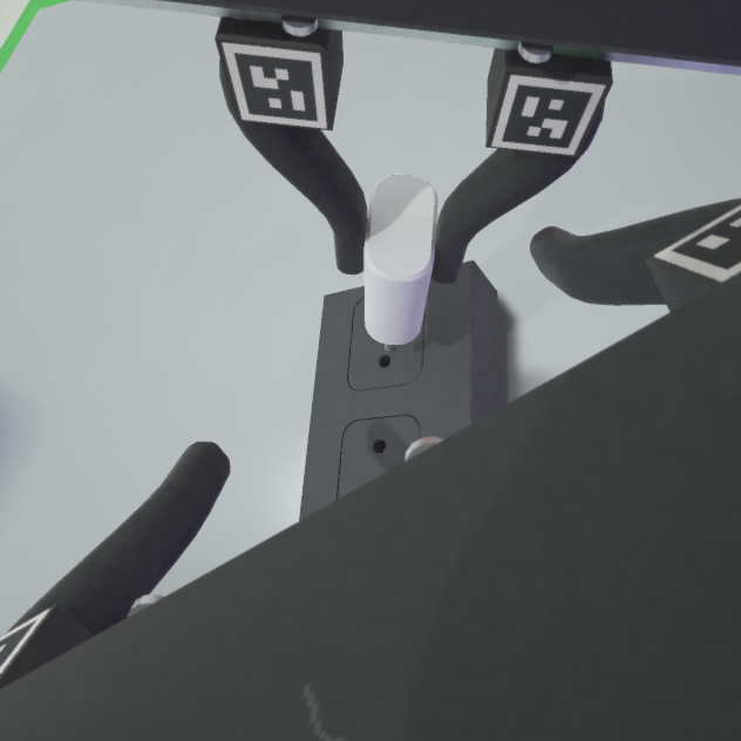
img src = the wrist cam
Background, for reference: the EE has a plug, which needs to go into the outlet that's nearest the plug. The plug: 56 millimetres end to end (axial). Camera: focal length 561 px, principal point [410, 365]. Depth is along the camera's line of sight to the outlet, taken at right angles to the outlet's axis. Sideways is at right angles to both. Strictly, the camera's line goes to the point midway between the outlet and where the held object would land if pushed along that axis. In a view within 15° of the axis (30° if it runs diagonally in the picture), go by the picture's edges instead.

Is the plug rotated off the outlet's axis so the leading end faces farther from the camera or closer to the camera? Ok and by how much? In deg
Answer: farther, 24 degrees
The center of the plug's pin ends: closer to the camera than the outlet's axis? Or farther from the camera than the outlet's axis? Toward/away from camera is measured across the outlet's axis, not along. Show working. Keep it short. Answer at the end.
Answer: Leading end at [393, 322], outlet at [385, 337]
Gap along the axis ≈ 14.6 mm
Pushed straight in, it lands at [413, 338]
Its miss has a component of 22.0 px closer to the camera
Scale that way ≈ 2.13 px/mm
Offset = 22.0 / 2.13 = 10.3 mm
=> closer
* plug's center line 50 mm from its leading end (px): [400, 236]
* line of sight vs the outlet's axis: 39 degrees
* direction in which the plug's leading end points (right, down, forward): [-0.07, 0.38, 0.92]
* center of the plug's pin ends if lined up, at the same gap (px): [365, 321]
